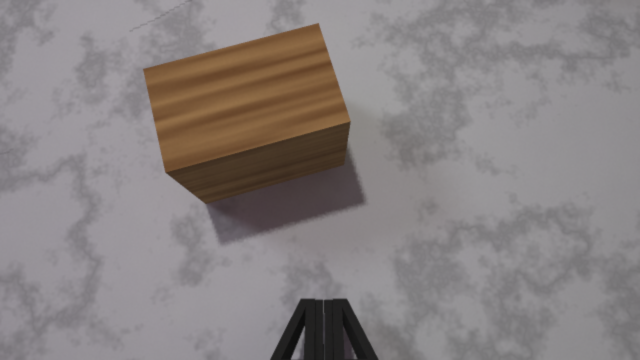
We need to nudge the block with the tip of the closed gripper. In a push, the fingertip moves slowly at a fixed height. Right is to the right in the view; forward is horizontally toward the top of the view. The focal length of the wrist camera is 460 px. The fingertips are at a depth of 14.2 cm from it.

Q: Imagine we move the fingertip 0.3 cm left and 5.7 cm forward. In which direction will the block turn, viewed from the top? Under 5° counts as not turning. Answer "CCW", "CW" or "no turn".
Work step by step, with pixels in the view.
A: The push goes from (323, 305) to (316, 129).
In the view, it goes mostly up.
The center of mass is at (256, 123). Projected to the push's height, it's at (260, 134).
The push's line passes right of the center of mass.
Pushing up, right of the center of mass, turns it counterclockwise.
Answer: CCW
